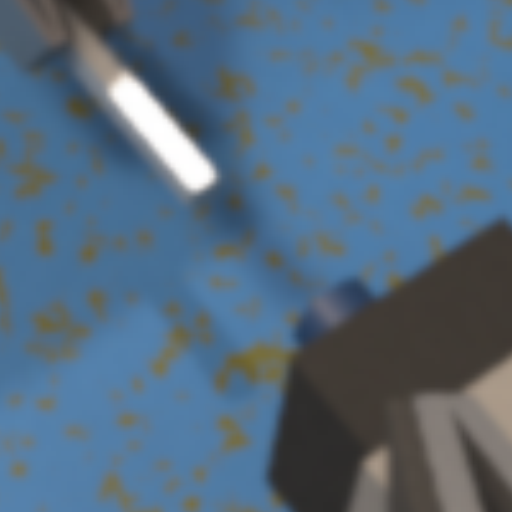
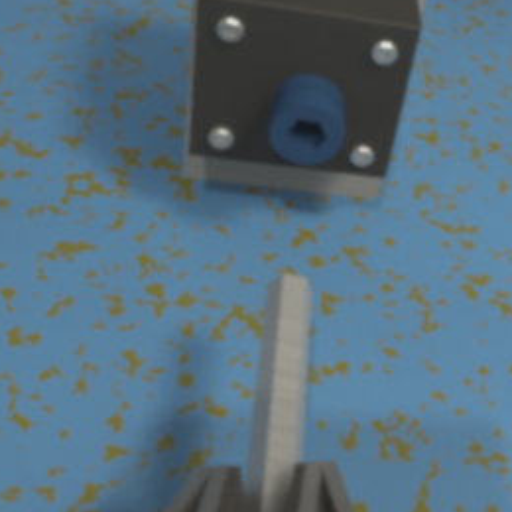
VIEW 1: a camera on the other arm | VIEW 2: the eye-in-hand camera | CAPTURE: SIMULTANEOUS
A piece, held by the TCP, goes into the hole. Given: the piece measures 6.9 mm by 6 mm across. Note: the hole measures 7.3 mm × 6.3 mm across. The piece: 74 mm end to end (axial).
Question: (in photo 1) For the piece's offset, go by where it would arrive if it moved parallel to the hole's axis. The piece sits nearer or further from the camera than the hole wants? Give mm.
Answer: Further, 7 mm.
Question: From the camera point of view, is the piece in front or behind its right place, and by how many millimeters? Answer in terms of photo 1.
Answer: Behind, 7 mm
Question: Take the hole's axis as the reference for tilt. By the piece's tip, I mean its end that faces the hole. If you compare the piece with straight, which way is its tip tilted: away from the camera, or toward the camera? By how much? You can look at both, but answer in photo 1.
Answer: Toward the camera, 2.2 degrees
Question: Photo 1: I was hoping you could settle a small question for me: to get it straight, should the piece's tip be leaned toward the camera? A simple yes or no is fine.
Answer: No
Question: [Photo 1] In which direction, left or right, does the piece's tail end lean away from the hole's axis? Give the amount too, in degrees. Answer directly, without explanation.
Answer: left, 0.1 degrees
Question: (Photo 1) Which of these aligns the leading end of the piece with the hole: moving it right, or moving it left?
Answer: right
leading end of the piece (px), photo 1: (207, 194)
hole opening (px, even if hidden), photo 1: (327, 310)
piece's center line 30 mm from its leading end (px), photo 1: (95, 63)
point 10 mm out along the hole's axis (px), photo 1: (283, 258)
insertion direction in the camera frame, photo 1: [0.60, 0.60, -0.52]
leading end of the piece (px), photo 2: (289, 286)
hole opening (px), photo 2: (306, 135)
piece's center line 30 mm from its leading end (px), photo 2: (274, 467)
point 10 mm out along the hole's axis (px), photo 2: (304, 173)
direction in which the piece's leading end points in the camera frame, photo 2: [-0.06, -0.68, 0.73]
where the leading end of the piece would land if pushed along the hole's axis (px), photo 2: (296, 168)
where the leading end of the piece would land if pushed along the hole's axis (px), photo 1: (325, 334)
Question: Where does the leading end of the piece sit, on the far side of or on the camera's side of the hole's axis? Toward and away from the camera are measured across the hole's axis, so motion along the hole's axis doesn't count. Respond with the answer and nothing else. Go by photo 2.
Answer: far side
